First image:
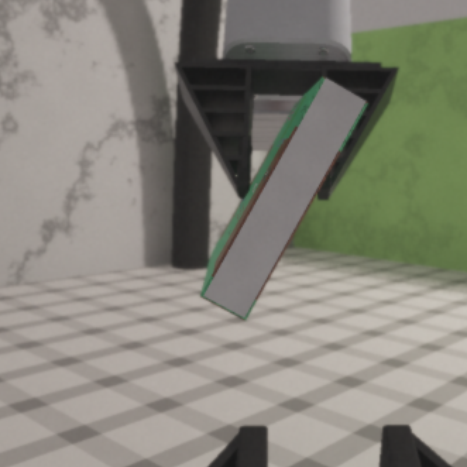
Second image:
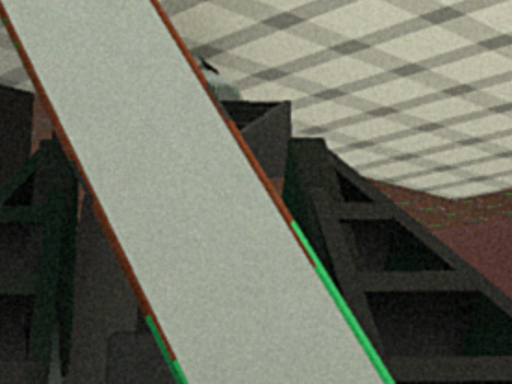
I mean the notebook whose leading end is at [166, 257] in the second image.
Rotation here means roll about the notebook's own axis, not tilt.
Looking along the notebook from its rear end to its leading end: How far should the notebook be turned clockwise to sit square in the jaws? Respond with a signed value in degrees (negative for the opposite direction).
+28

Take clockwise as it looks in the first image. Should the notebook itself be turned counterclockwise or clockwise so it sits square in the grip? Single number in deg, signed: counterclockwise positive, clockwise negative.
+28

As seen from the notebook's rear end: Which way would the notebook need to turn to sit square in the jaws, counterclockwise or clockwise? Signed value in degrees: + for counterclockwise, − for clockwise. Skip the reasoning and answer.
-28

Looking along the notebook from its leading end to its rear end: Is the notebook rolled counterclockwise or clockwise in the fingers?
Clockwise
